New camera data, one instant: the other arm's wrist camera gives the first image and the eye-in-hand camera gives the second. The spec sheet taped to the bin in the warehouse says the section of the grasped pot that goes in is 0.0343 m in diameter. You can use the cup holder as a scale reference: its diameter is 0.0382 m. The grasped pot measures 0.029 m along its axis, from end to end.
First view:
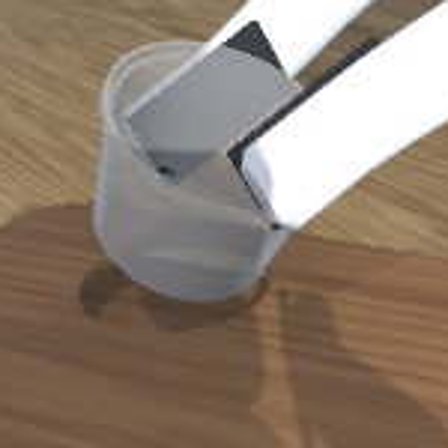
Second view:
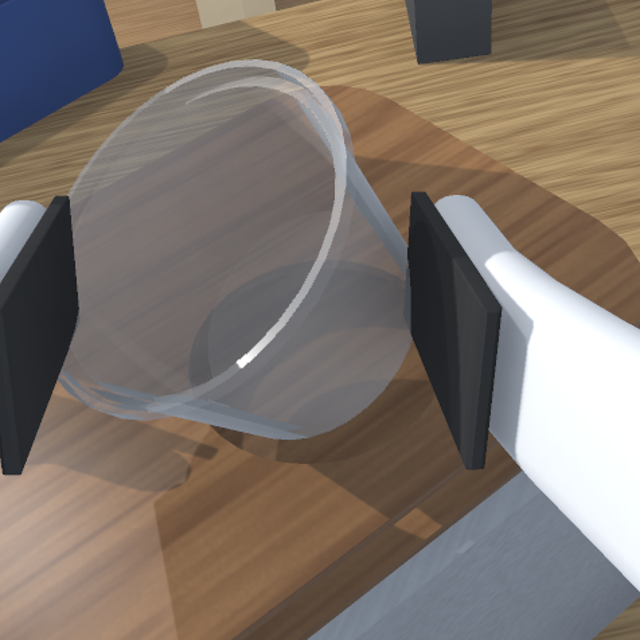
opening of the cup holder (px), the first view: [174, 283]
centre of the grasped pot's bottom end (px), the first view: [179, 234]
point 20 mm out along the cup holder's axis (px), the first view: [163, 190]
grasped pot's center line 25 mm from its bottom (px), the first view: [219, 138]
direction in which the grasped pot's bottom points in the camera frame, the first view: [-0.29, 0.61, 0.74]
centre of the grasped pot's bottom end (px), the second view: [305, 317]
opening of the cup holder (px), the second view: [314, 351]
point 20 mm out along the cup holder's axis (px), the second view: [295, 255]
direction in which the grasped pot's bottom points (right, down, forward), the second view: [0.58, 0.43, 0.69]
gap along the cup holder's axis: 10.1 mm
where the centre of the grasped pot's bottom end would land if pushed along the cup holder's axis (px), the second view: [314, 363]
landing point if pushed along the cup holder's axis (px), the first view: [184, 280]

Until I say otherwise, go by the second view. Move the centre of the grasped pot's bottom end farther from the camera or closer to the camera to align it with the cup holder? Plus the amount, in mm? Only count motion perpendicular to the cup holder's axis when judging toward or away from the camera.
farther, 2.3 mm

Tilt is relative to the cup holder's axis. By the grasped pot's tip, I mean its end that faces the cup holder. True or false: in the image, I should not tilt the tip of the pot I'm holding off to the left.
False

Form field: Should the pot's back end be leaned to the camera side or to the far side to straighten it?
The back end should be leaned 11° to the far side.

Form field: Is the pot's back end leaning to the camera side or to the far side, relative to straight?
The back end leans 11° to the camera side.

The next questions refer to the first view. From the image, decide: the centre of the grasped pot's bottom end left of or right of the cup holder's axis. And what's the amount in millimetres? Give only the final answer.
right, 2.1 mm

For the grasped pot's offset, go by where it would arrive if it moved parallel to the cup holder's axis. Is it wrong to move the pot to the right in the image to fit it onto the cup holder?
Yes
